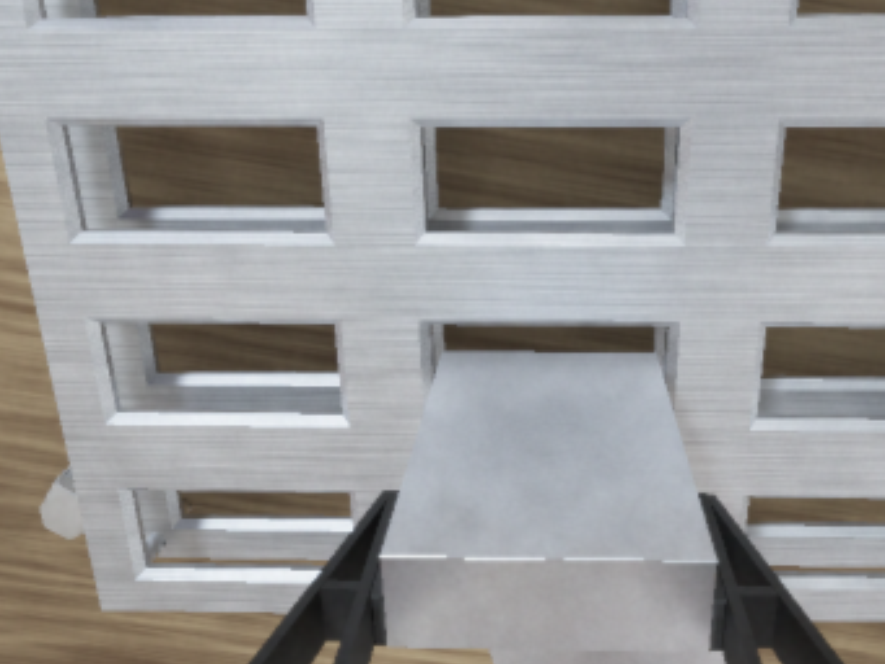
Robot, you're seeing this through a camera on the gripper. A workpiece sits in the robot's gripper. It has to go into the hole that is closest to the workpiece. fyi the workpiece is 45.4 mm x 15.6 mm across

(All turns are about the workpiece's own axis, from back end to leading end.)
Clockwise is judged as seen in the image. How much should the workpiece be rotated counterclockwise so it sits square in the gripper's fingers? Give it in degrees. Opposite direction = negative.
0
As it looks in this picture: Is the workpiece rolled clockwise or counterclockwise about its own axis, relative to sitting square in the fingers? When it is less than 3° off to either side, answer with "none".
none
